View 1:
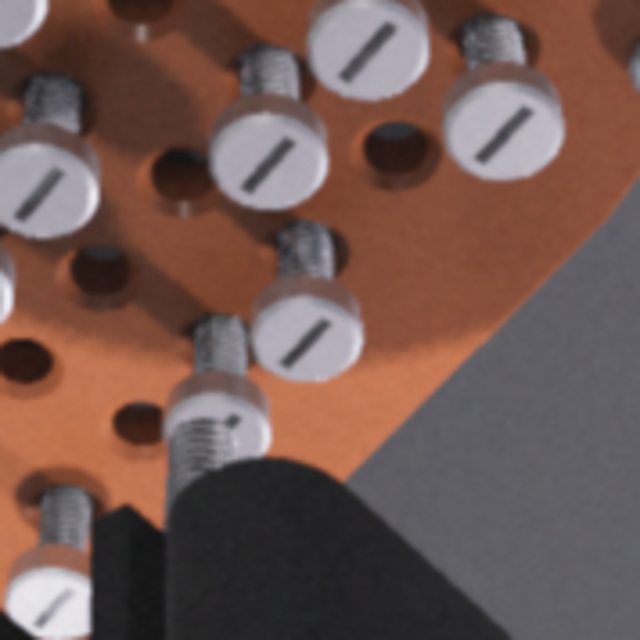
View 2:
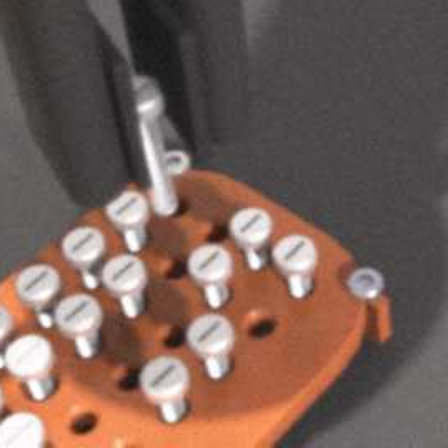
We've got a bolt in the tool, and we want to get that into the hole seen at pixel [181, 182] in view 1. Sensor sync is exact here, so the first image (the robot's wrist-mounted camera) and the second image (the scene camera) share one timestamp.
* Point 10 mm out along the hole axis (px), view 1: x=174, y=271
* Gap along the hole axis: 30.4 mm
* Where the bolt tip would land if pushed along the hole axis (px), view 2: x=192, y=317
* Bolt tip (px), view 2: x=165, y=206
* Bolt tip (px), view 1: x=202, y=439
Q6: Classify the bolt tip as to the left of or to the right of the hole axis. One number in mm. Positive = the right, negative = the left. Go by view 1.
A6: +2.4
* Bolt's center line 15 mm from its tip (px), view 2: x=149, y=143
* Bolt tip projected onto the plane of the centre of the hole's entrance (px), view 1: x=219, y=138
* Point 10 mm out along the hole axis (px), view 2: x=164, y=300
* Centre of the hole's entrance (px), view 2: x=174, y=334
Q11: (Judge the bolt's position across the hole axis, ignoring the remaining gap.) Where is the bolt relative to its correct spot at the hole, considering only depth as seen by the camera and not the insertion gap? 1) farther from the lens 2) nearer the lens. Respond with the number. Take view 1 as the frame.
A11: 2
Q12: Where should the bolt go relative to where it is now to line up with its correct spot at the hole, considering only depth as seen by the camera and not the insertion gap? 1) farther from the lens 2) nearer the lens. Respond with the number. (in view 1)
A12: 1
